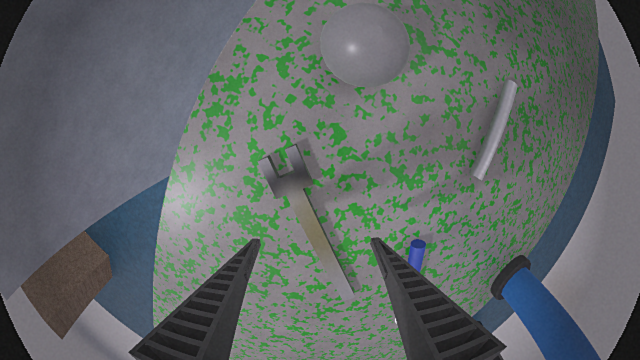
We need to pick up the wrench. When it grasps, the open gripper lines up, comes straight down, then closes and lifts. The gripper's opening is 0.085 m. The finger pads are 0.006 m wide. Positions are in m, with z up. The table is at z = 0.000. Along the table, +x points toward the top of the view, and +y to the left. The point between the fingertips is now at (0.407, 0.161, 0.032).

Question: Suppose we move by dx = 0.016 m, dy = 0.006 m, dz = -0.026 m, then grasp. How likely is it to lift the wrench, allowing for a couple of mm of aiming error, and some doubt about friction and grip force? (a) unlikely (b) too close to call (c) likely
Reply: b

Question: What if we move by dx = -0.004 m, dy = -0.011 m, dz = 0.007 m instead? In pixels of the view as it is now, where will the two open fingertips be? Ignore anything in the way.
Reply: (273, 251) and (385, 248)

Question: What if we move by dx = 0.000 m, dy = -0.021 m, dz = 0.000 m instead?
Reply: (286, 242) and (395, 238)

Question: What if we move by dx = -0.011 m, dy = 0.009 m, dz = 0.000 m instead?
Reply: (251, 252) and (357, 252)

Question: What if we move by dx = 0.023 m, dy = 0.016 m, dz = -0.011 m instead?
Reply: (240, 208) and (350, 208)

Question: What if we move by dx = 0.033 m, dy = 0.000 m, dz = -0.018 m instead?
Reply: (260, 193) and (369, 192)

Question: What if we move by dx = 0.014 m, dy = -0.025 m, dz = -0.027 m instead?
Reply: (294, 210) and (392, 208)

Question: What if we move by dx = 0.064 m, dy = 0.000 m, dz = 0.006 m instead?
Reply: (247, 162) and (382, 161)
